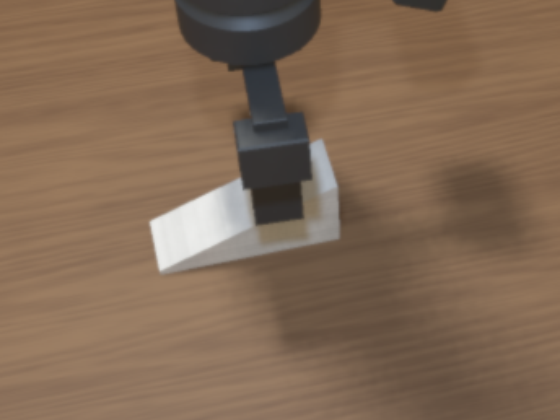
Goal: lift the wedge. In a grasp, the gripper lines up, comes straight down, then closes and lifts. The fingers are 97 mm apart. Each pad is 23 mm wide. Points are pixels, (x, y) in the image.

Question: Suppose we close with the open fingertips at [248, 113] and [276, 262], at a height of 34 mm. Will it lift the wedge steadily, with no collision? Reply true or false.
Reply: false
